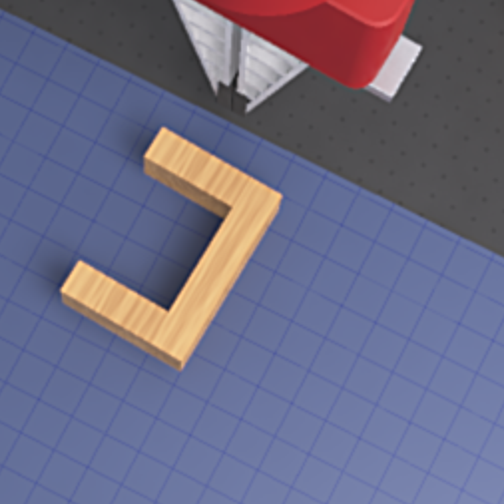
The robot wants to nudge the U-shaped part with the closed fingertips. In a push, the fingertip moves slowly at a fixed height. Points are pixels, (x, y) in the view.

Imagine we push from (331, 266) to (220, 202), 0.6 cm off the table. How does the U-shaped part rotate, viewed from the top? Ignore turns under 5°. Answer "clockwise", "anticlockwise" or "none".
anticlockwise
